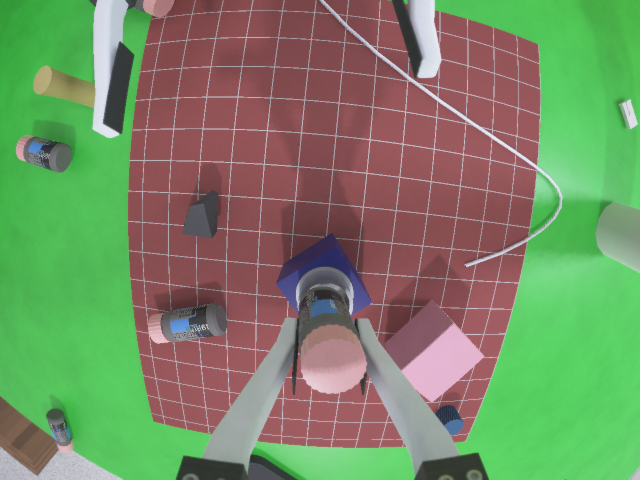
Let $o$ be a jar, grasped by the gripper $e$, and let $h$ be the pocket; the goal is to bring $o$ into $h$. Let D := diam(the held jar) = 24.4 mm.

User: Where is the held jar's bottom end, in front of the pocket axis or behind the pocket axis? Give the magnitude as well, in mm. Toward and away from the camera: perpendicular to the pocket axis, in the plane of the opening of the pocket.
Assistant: In front, 0.6 mm

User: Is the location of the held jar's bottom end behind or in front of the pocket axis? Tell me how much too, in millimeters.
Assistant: In front, 0.6 mm

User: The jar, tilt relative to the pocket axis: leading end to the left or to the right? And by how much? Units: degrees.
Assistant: Left, 3°

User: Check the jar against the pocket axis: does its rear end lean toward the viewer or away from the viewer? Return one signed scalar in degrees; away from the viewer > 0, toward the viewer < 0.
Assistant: -1
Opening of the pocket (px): (325, 305)
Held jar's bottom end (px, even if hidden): (321, 307)
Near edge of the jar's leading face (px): (320, 288)
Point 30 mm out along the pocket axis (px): (327, 331)
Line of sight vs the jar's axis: 22°
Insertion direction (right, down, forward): [-0.02, -0.20, 0.98]
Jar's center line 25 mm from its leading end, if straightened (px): (322, 328)
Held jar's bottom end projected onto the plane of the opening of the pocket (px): (321, 305)
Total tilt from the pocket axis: 4°
